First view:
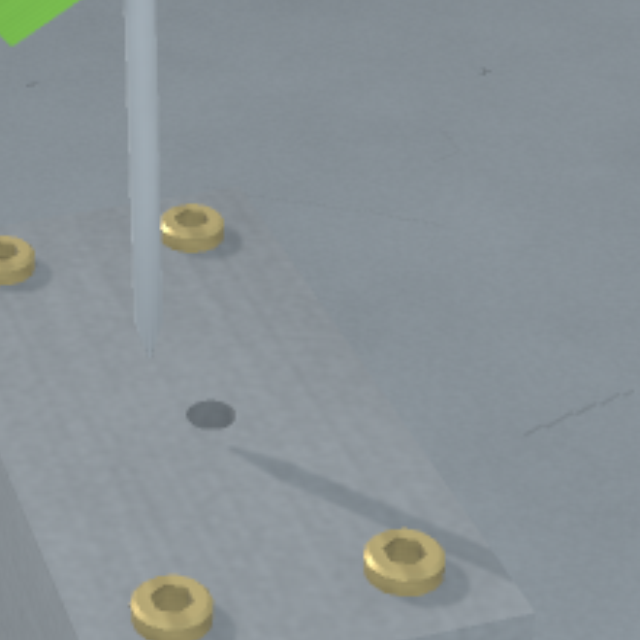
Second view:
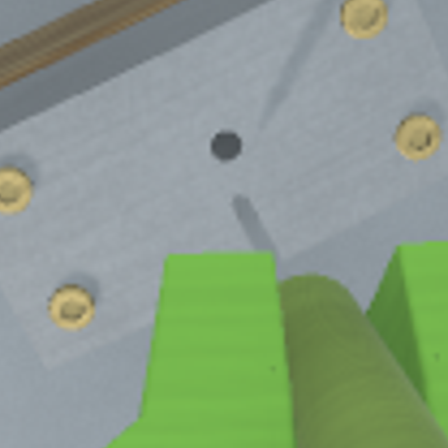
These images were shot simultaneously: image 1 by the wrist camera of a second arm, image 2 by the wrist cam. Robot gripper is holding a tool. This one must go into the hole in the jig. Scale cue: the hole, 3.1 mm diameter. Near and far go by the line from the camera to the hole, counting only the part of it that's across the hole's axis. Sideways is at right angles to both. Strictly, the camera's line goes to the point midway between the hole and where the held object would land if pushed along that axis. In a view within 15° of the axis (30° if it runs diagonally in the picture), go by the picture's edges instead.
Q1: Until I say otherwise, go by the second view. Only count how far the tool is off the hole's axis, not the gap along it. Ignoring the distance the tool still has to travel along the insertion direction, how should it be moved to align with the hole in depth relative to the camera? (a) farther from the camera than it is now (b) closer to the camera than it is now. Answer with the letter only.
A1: b
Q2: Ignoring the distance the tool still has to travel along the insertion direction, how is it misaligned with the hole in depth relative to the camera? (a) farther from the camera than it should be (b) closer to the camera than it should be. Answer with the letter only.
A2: a
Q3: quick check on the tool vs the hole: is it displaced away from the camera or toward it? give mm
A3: away from the camera, 3.5 mm
